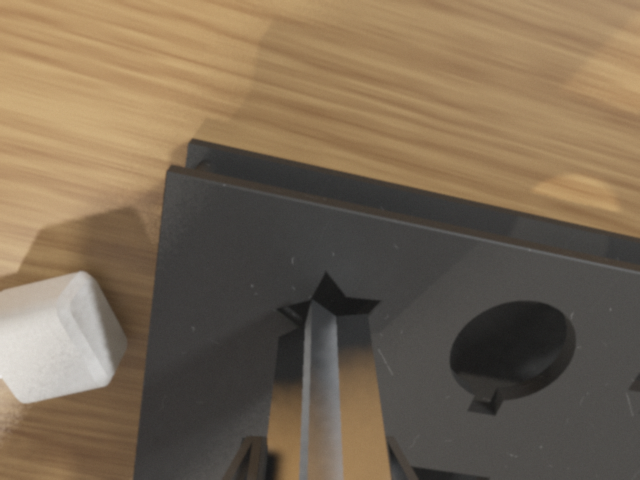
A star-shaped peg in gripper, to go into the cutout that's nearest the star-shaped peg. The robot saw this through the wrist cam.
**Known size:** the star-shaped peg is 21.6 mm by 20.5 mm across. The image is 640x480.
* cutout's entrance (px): (329, 320)
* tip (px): (327, 336)
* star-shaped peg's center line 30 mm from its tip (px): (329, 444)
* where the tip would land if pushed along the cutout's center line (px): (326, 326)
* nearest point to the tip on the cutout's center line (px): (330, 330)
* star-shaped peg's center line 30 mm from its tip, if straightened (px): (334, 440)

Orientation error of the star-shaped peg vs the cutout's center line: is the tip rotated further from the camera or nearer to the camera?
nearer

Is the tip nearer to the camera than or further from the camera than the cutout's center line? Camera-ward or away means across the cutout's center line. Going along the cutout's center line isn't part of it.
further

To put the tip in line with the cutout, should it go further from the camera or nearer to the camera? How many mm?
nearer, 2 mm

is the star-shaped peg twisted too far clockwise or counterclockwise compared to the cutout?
counterclockwise

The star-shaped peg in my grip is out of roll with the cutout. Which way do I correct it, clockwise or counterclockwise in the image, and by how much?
Clockwise, by 14°.

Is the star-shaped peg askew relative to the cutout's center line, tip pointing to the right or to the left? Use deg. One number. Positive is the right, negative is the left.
+2

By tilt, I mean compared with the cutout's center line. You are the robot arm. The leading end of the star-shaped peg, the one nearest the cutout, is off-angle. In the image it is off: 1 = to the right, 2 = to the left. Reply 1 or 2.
1
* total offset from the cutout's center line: 2 mm
